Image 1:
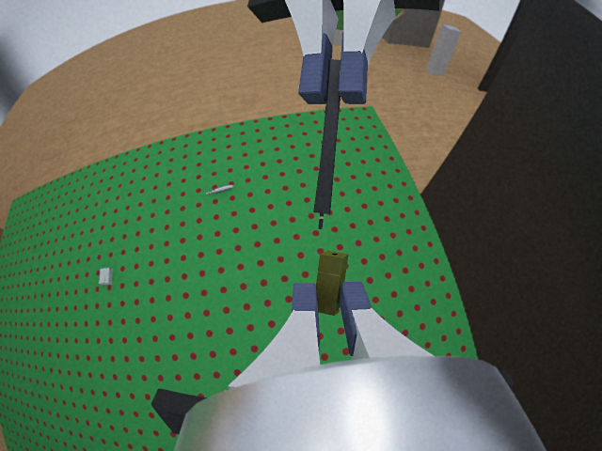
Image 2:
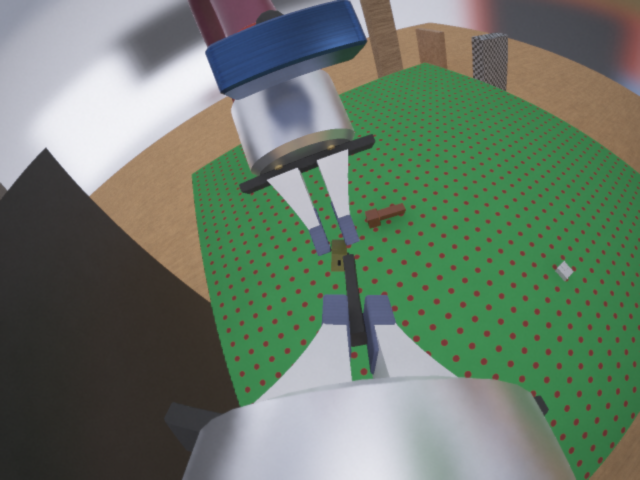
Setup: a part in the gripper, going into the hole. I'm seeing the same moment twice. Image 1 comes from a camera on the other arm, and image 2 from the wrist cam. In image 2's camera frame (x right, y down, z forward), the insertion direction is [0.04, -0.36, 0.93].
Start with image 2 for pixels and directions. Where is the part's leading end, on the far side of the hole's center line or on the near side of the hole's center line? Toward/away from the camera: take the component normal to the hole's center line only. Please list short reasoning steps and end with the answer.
Image 2: leading end at [348, 255], hole at [339, 263]
Image 1: leading end at [320, 228], hole at [334, 254]
Let g be the gap along the axis, d the offset away from image 2's camera, and s the offset to the right in image 2
s ≈ 5.6 mm
In image 2 it looks -4.0 mm out along the axis: 0.45 g + 0.89 d - 0.03 s = -4.0
In image 1 it looks 8.4 mm out along the axis: 0.98 g + 0.17 d + 0.02 s = 8.4
Solving: g = 10.1 mm, d = -9.4 mm
So: near side

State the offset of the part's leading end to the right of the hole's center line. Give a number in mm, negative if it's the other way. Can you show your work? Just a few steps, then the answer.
Leading end at [348, 255], hole at [339, 263]
Gap along the axis ≈ 10.1 mm
Pushed straight in, it lands at [347, 247]
Its miss has a component of 9.6 px right
Scale that way ≈ 1.71 px/mm
Offset = 9.6 / 1.71 = 5.6 mm
So: 5.6

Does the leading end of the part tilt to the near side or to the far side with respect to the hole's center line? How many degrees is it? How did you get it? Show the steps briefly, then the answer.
If it were straight, the part would be seen about 25° from end-on
It's seen about 25° from end-on
Its rear end leans 25 - 25 = 0°
So: 0°
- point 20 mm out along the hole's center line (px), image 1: [340, 204]
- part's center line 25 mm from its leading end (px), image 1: [327, 161]
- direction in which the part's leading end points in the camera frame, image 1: [-0.11, 0.99, 0.07]
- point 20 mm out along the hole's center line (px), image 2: [340, 279]
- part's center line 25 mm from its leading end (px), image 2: [351, 278]
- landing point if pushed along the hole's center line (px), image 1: [316, 255]
